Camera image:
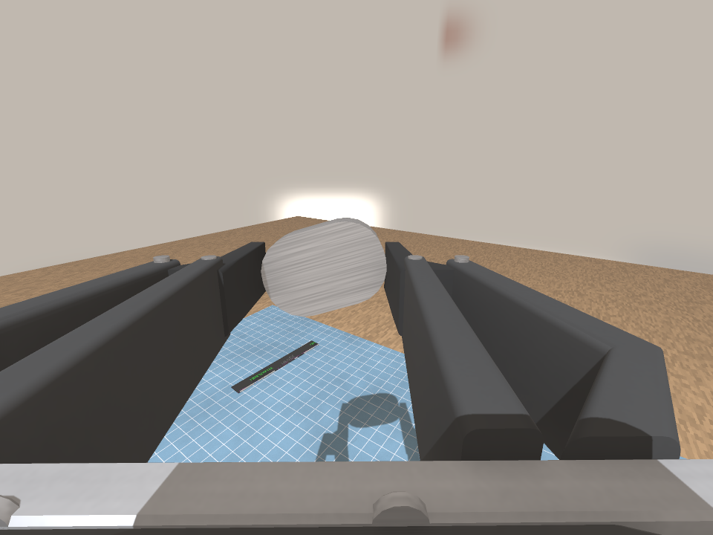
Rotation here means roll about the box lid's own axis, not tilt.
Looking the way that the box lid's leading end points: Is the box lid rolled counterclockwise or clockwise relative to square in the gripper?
counterclockwise
